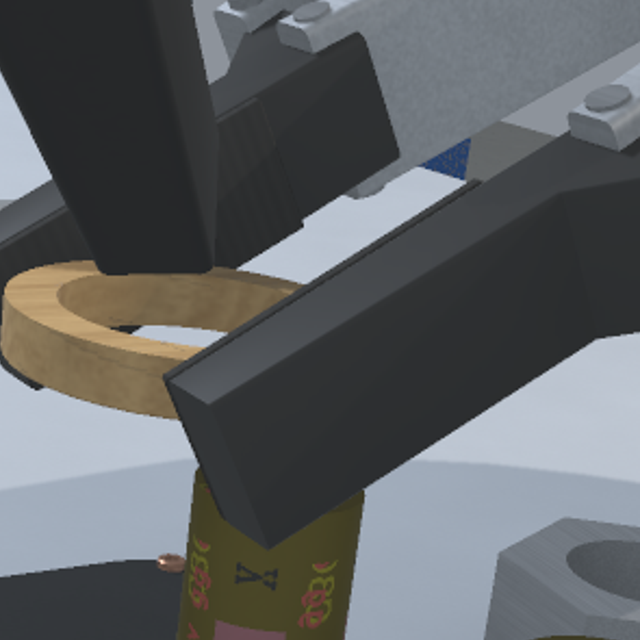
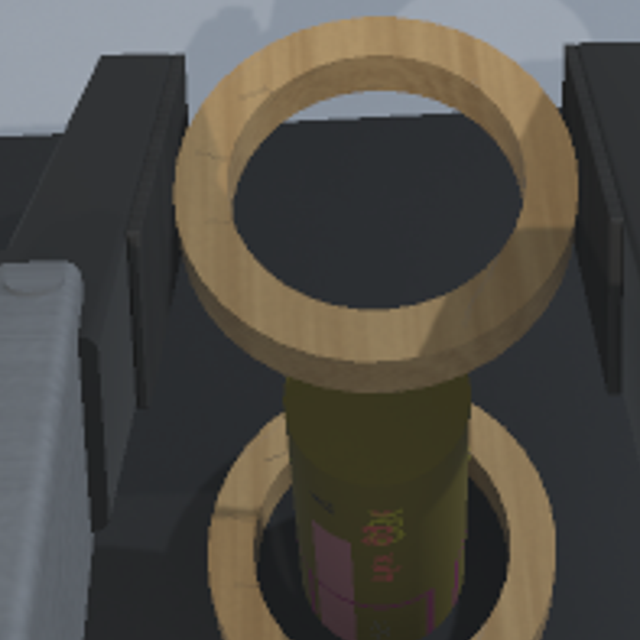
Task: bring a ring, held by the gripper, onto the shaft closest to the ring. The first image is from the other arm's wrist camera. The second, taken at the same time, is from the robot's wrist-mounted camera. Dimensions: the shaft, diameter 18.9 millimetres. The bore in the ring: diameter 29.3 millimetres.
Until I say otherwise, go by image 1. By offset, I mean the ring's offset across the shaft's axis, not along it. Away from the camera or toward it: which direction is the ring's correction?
Away from the camera.
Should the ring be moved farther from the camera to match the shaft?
Yes
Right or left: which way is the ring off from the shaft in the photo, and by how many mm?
Left, 10.6 mm
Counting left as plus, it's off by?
10.6 mm
